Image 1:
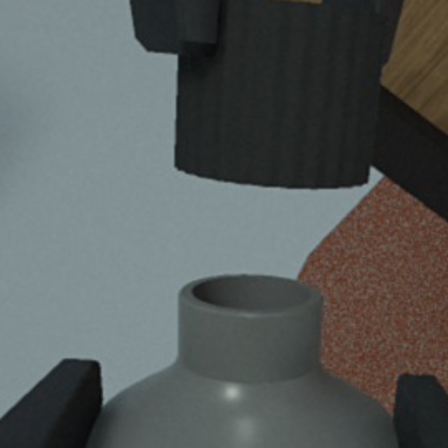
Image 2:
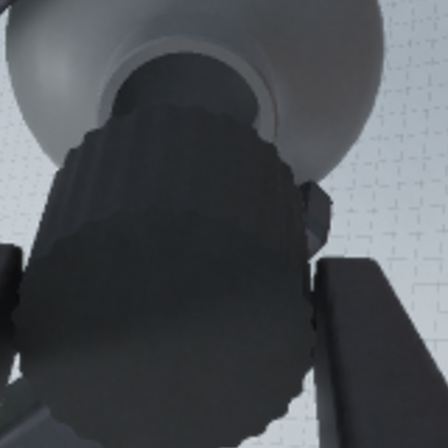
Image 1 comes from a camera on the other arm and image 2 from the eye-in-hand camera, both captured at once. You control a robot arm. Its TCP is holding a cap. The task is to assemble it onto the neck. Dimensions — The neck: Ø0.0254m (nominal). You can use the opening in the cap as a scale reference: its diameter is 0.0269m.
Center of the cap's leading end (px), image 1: (272, 172)
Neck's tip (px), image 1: (251, 291)
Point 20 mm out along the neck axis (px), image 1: (255, 176)
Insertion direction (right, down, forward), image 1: [-0.04, 0.96, 0.26]
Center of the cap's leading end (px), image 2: (175, 220)
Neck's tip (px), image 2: (185, 123)
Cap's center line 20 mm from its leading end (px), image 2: (166, 315)
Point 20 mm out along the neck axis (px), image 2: (178, 186)
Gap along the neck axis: 21.2 mm
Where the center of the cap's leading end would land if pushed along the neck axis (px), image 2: (184, 151)
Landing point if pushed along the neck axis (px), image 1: (267, 297)

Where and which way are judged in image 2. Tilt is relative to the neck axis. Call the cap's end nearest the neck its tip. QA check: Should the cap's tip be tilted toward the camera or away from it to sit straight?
The tip should be tilted 3° away from the camera.

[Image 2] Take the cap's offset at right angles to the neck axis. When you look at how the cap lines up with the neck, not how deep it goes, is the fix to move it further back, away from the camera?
No

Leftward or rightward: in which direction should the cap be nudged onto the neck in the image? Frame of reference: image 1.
Leftward

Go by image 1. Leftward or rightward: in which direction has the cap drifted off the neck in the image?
Rightward

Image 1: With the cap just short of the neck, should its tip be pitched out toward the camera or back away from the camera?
Out toward the camera

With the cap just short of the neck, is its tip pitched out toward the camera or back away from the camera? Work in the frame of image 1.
Back away from the camera
